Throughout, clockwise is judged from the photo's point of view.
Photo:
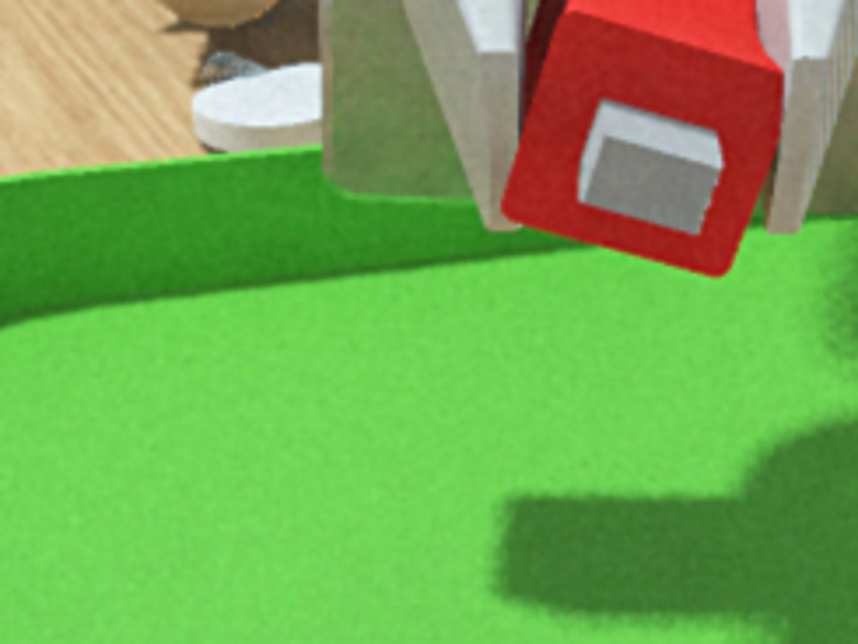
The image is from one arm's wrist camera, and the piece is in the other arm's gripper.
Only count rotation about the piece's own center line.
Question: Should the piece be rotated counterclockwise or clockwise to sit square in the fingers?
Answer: counterclockwise
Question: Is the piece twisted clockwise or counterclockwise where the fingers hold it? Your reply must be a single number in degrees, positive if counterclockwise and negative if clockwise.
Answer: -16
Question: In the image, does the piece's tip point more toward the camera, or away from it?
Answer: toward
